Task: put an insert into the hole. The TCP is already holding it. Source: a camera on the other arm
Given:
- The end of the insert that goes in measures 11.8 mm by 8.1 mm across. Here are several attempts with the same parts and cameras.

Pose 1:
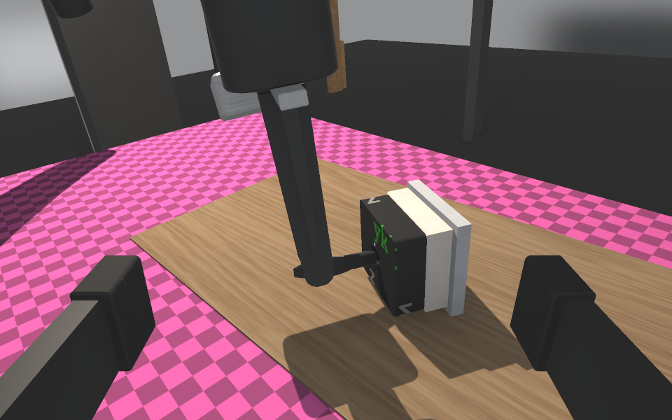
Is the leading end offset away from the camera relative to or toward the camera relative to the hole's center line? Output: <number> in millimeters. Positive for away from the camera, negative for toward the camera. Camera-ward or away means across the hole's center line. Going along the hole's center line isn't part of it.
+3.0
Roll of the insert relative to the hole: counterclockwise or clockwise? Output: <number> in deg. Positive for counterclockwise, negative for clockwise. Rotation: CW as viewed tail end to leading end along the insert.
+29
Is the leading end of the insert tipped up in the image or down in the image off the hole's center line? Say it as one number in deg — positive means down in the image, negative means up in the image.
+1
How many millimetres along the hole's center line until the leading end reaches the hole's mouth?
2.2 mm

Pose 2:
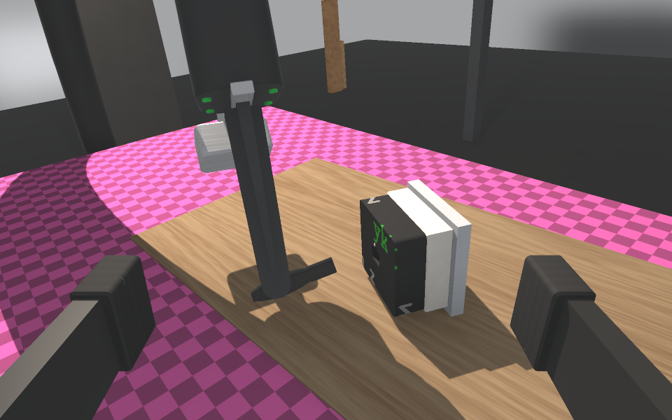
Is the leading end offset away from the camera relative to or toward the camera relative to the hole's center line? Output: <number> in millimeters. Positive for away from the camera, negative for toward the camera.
-0.2
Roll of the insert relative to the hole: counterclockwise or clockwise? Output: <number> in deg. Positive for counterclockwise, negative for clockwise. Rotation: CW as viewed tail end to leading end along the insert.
+24
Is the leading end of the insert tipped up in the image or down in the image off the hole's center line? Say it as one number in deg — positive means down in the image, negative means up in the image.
-8
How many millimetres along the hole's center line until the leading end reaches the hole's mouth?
26.4 mm

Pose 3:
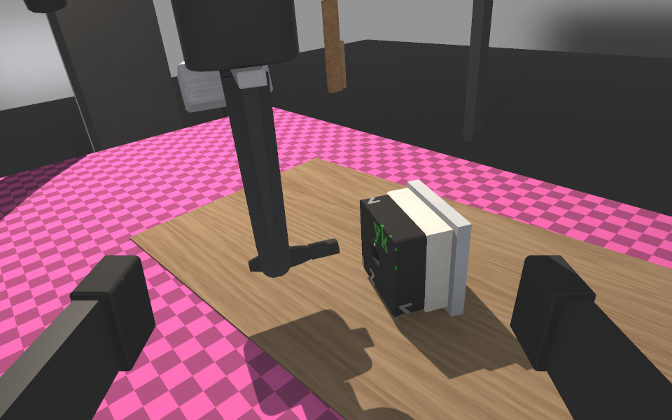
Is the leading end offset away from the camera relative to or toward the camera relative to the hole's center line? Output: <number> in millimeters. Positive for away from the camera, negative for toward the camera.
-7.8
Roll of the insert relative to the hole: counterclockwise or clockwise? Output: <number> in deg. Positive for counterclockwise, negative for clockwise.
+23
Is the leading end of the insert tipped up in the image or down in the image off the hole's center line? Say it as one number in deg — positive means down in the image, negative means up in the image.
-1
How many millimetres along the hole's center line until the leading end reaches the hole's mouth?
23.7 mm

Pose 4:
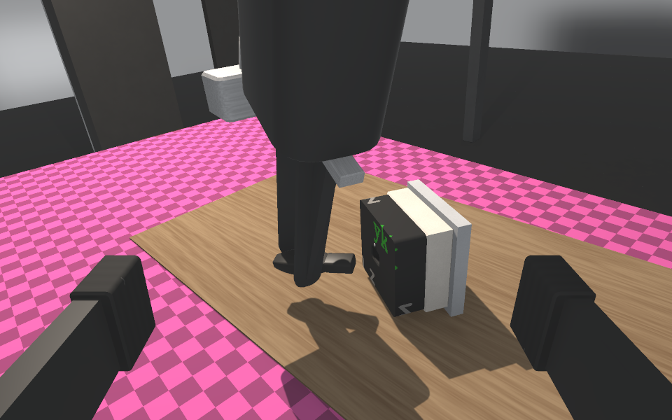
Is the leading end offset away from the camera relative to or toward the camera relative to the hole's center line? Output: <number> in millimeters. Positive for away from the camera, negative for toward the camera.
-1.8
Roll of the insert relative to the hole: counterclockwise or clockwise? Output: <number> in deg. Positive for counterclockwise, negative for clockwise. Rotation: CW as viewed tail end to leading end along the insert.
-5
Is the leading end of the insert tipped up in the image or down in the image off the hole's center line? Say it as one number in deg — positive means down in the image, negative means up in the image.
+14
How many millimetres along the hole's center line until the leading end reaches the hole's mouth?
15.2 mm

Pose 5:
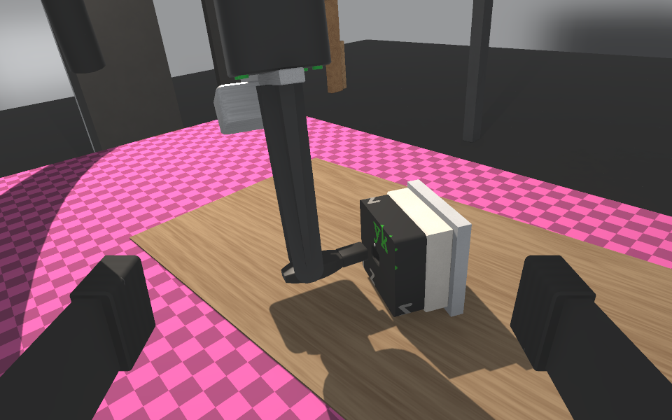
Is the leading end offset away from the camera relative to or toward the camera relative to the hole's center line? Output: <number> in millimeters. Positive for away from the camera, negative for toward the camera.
+0.4
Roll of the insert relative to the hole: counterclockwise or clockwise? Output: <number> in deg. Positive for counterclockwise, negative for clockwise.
-1
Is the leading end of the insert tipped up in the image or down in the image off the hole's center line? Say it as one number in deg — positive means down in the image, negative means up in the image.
-5
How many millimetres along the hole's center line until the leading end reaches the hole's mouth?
6.1 mm
